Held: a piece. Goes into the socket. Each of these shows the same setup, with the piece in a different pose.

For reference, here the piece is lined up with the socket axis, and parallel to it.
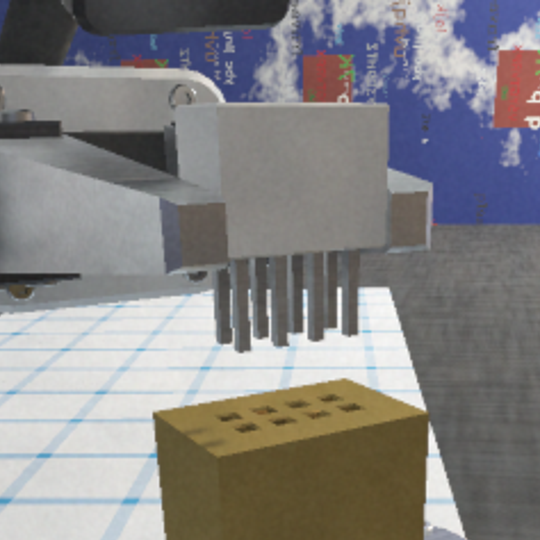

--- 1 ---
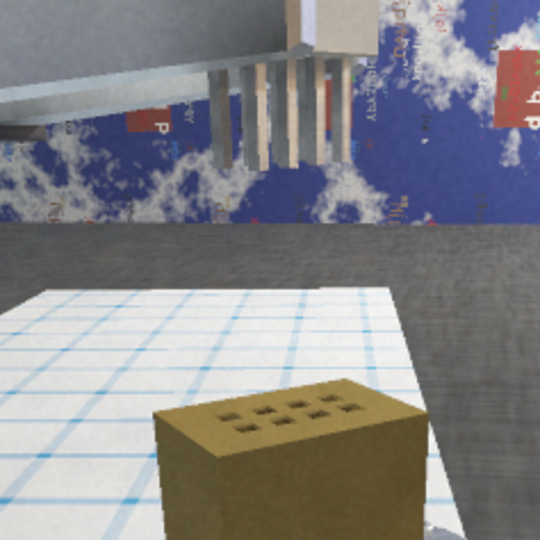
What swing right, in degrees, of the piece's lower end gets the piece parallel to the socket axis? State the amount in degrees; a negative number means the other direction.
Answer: 0
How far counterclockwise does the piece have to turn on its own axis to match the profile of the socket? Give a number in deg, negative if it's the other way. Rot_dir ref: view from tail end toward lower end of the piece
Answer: -23
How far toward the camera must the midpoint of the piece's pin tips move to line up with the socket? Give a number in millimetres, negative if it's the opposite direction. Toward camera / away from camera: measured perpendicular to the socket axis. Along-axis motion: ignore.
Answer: 0
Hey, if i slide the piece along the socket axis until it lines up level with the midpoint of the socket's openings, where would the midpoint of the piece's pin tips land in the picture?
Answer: [290, 412]
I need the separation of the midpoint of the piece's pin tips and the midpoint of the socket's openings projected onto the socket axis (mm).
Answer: 30 mm

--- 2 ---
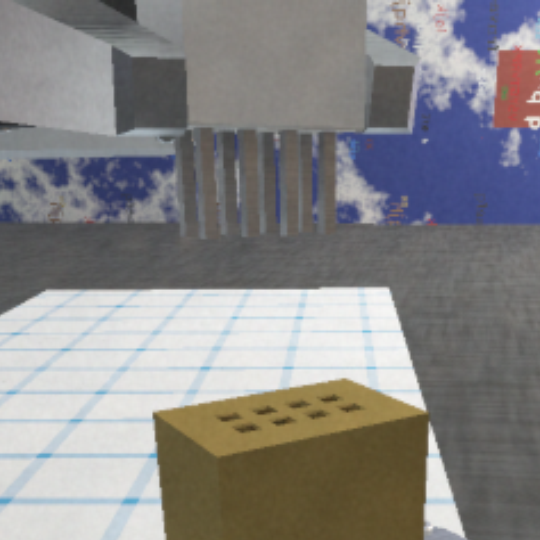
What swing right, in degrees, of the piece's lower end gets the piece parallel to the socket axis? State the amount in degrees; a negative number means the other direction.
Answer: 0
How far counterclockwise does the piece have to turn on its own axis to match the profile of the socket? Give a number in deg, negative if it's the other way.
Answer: -1
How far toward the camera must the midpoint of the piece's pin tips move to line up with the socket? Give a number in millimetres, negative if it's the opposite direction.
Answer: -3
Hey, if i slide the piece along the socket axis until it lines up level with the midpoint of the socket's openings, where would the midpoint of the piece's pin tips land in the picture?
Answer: [266, 420]
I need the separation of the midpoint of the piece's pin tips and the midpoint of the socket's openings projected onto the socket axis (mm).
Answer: 22 mm

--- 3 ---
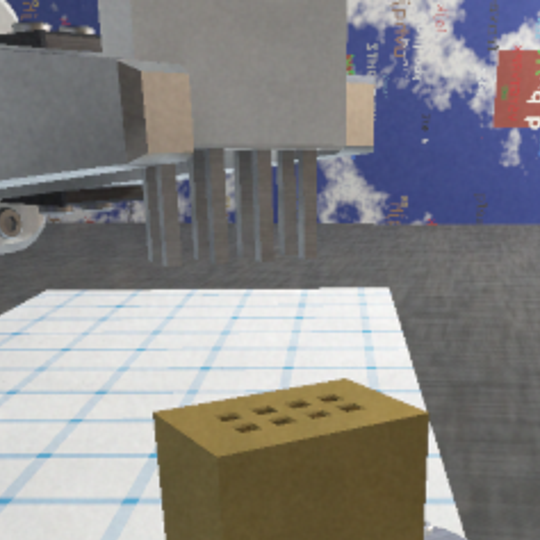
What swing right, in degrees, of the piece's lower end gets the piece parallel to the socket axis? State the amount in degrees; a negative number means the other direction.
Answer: 0
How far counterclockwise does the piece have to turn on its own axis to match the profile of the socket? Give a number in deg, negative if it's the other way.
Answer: 4
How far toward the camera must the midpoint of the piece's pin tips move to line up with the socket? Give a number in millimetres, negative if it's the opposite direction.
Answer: -11
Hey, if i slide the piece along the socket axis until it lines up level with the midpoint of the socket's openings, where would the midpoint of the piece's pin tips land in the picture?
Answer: [243, 441]
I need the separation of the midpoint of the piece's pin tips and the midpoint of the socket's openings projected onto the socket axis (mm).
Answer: 21 mm

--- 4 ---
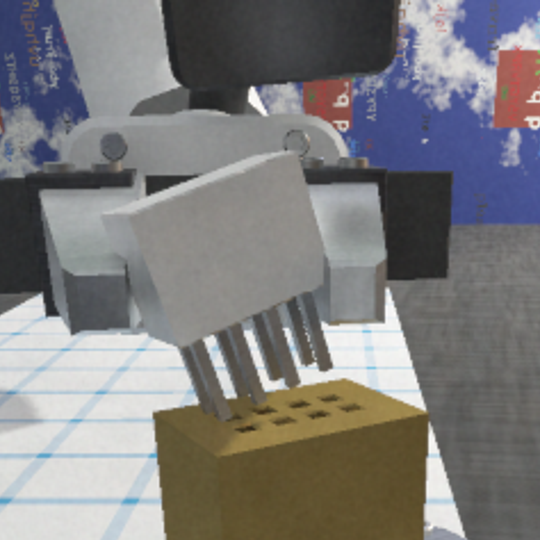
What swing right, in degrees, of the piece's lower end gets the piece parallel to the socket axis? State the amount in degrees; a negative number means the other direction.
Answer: -16
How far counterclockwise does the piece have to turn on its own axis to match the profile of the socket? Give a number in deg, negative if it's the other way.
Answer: 2
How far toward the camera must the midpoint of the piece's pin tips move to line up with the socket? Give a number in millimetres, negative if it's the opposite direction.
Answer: 1
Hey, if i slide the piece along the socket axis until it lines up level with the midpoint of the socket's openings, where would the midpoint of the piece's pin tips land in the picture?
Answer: [269, 410]
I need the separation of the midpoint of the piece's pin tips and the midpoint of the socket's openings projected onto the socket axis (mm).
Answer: 3 mm

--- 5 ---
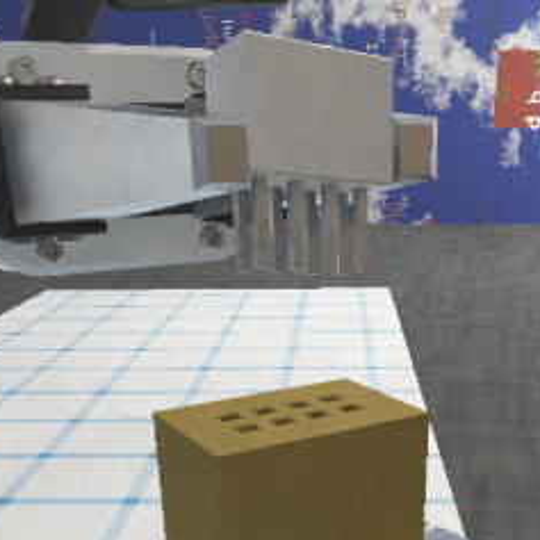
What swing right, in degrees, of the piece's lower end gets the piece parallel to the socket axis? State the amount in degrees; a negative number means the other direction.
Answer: 0
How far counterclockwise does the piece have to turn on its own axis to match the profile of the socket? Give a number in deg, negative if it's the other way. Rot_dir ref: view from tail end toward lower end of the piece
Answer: 0
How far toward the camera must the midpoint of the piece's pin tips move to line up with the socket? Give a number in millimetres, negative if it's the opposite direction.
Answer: 11
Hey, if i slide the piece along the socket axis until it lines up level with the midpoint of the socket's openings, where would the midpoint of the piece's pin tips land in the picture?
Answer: [305, 387]
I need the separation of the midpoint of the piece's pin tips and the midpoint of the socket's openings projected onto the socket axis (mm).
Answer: 16 mm

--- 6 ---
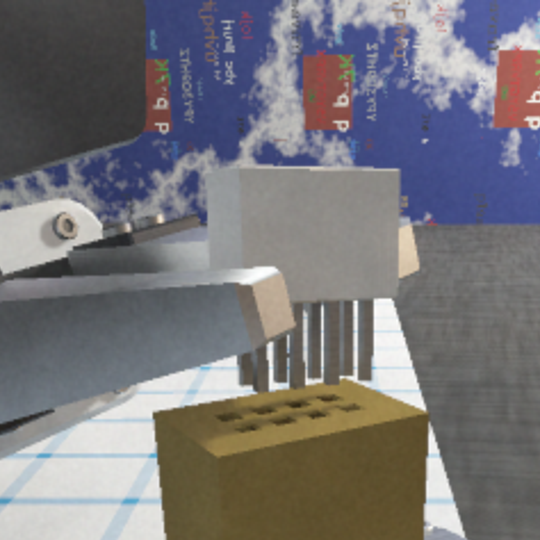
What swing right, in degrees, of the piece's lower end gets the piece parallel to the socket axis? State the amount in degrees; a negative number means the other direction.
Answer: 0
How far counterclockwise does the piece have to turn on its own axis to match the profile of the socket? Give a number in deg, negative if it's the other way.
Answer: 4
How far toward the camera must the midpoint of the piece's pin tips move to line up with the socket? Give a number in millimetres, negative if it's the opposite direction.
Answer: 4
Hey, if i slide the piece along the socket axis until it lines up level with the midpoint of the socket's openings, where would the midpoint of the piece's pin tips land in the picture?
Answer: [306, 402]
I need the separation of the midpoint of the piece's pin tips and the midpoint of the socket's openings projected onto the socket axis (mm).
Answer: 3 mm

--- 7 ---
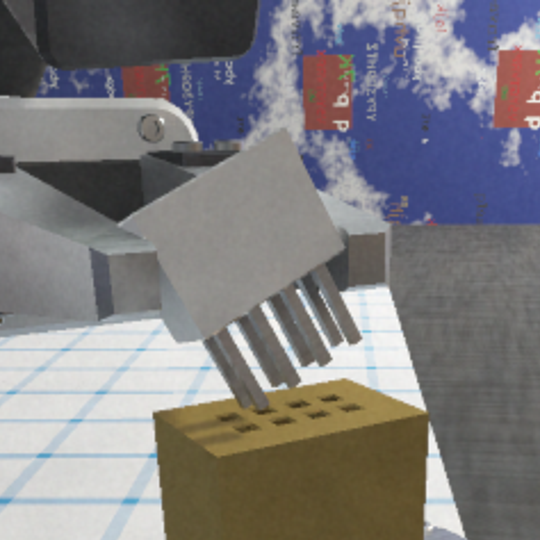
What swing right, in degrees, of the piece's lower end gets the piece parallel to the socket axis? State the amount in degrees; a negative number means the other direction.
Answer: -28
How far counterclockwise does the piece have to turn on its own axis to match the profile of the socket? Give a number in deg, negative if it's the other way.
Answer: 1
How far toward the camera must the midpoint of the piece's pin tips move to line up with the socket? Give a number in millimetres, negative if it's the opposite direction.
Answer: 1
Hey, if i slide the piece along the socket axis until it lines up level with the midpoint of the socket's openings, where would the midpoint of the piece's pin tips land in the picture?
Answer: [302, 410]
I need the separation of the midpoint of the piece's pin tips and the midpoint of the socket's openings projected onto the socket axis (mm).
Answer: 5 mm
